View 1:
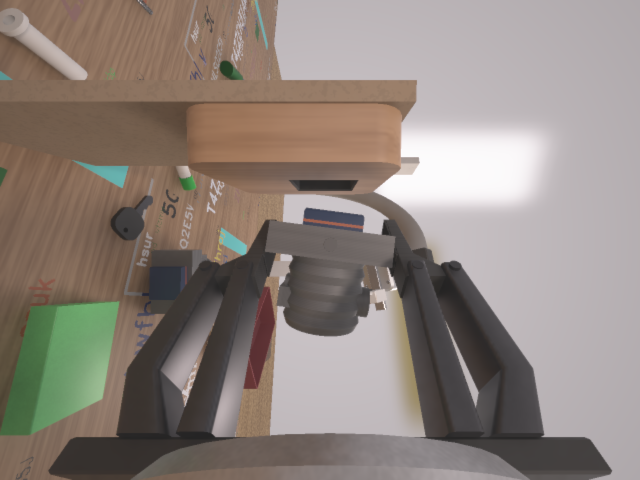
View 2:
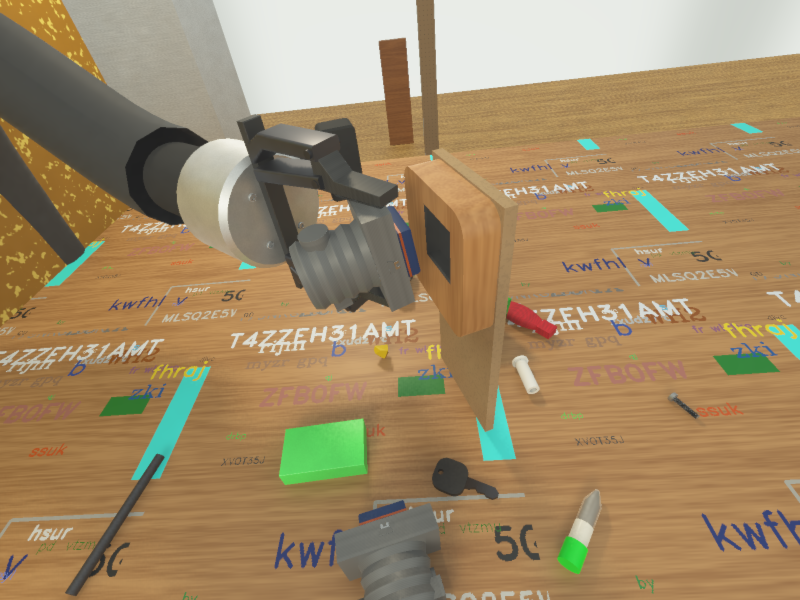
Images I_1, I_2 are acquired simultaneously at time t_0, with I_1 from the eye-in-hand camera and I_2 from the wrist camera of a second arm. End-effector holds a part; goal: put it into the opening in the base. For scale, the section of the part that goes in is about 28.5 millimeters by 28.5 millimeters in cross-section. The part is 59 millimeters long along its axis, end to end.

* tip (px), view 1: (334, 213)
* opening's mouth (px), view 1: (324, 186)
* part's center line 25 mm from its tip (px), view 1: (328, 259)
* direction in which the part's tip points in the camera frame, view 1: [0.13, -0.99, -0.04]
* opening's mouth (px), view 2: (437, 244)
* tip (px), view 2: (407, 238)
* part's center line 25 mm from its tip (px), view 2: (364, 255)
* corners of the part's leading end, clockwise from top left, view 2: (393, 206), (410, 229), (420, 270), (404, 245)
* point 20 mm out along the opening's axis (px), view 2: (403, 254)
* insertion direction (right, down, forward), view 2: [0.94, -0.29, 0.19]
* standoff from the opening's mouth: 15.1 mm
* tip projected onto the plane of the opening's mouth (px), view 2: (432, 231)
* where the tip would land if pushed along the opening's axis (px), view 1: (334, 184)
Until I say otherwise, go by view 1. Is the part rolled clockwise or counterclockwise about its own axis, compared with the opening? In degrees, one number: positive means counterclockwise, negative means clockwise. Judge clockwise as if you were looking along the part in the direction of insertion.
0
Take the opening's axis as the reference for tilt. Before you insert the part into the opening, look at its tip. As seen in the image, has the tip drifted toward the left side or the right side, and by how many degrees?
The right side, 7 degrees
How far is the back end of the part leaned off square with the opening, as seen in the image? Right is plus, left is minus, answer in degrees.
-7°
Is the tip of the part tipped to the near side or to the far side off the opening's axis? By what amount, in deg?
1° to the far side
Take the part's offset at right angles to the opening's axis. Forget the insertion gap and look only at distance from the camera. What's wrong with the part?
Too close to the camera.
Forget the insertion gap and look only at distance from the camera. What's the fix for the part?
Move it away from the camera.
